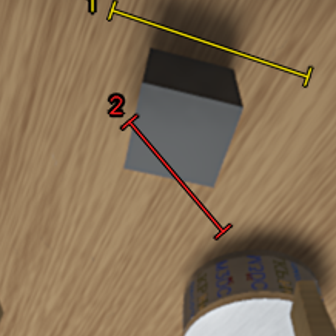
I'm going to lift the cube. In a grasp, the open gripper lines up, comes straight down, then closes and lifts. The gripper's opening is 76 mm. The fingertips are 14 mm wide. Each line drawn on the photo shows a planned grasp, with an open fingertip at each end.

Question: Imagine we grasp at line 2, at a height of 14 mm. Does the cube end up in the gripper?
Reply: No
